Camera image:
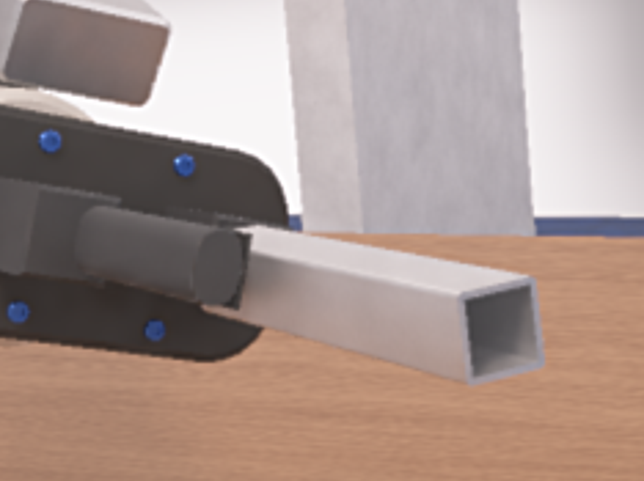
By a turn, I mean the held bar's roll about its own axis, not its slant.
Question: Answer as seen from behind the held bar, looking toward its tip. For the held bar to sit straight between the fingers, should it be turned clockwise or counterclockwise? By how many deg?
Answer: 19° counterclockwise
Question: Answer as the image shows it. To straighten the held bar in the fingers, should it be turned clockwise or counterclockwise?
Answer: clockwise
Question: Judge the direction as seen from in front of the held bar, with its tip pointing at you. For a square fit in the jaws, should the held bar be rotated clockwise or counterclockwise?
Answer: clockwise
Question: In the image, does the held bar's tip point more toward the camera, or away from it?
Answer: toward
